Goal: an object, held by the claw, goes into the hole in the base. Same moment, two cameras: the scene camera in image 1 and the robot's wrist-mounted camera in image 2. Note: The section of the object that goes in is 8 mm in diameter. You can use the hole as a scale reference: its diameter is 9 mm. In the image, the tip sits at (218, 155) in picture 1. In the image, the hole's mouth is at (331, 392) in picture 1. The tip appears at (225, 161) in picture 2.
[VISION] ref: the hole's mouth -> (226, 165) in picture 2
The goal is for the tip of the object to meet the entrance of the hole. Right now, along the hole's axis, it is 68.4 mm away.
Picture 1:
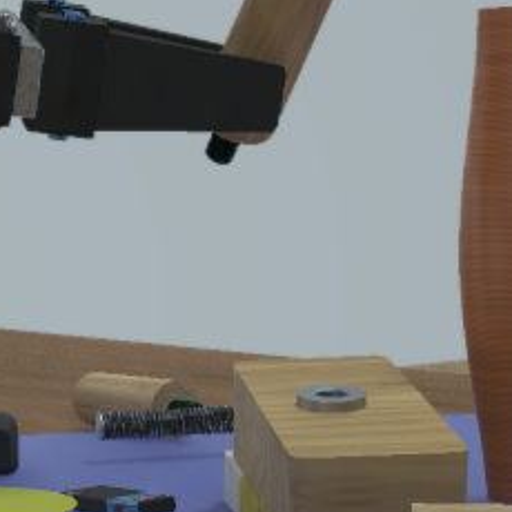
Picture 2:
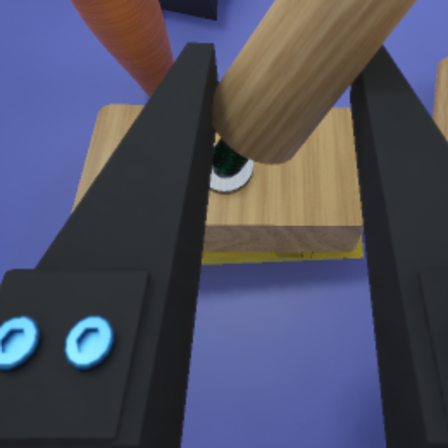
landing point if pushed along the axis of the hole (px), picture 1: (220, 403)
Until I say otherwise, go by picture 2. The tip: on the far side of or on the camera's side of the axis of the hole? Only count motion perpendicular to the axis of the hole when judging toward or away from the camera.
camera's side
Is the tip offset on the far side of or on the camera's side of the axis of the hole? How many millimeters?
32.2 mm to the camera's side
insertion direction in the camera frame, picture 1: [0.04, 0.97, 0.22]
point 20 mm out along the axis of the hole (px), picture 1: (331, 322)
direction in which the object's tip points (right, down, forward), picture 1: [-0.24, 0.72, 0.66]
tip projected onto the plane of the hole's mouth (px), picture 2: (237, 259)
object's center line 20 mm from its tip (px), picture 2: (270, 99)
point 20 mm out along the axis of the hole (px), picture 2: (222, 137)
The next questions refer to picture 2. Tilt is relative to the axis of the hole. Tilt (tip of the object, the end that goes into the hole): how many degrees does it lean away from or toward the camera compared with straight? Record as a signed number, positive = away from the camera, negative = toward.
-12°
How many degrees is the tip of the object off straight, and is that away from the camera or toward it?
12°, toward the camera
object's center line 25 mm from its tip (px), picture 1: (251, 83)
